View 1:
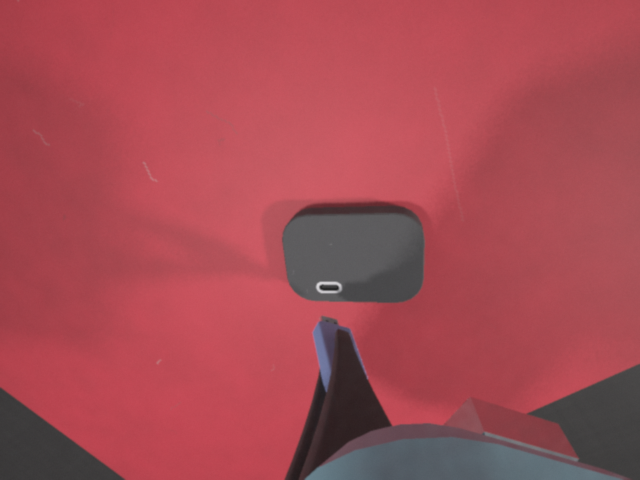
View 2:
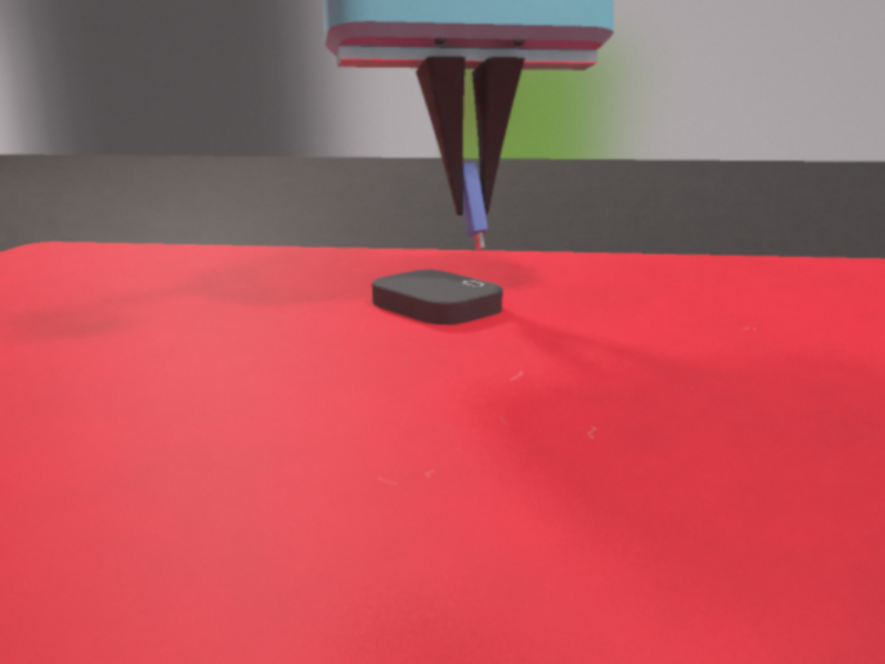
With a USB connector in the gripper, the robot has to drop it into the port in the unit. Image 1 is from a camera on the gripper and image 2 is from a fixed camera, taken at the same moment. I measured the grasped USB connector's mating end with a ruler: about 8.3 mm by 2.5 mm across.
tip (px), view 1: [328, 319]
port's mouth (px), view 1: [329, 287]
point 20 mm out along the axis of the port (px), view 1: [320, 313]
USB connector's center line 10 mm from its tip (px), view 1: [333, 335]
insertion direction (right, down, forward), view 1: [0.15, -0.40, 0.90]
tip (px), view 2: [480, 248]
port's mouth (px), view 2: [473, 283]
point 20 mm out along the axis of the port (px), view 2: [472, 239]
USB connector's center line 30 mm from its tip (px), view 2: [469, 183]
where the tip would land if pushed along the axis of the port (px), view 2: [480, 280]
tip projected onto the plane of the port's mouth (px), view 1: [334, 300]
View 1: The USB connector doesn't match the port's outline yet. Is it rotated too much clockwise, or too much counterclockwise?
It's rotated too much clockwise.
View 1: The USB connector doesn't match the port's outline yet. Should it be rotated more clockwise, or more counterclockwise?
It should be rotated more counterclockwise.
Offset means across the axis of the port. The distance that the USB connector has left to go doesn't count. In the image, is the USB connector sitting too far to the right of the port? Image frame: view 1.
Yes
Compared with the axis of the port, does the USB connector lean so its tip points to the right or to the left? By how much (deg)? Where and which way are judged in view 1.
left, 19.6 deg
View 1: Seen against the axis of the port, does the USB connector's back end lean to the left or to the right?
right
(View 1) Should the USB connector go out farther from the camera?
No
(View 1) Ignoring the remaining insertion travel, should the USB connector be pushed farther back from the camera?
No.
